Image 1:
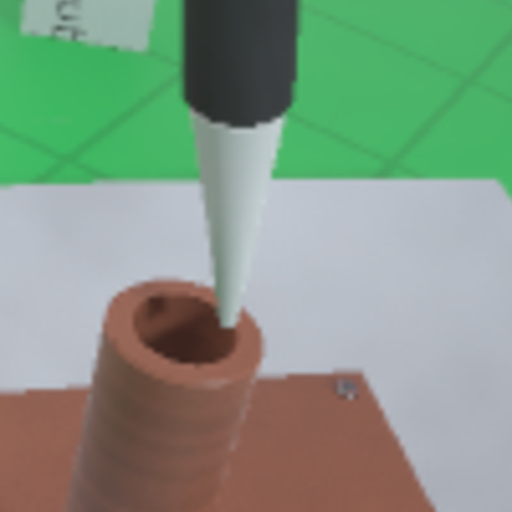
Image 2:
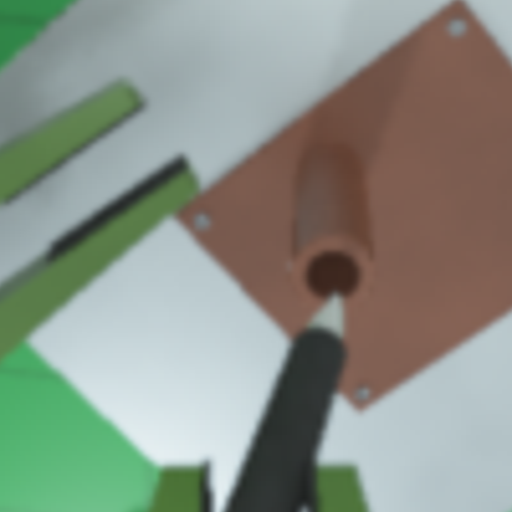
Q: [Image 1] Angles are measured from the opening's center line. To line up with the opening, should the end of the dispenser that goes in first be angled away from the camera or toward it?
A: toward
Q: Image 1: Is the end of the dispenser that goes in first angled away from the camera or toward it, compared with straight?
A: away
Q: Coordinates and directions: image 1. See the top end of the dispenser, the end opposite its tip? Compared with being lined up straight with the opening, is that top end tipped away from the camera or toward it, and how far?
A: Toward the camera, 6 degrees.
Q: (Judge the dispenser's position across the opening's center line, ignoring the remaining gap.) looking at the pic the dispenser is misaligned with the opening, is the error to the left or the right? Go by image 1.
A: to the right
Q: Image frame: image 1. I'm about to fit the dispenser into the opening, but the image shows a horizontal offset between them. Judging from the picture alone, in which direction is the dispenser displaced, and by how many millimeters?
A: Right, 4.3 mm.
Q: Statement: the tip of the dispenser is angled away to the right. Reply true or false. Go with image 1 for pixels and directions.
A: true
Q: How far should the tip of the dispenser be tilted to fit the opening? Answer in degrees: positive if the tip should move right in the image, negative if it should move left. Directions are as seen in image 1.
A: -9°
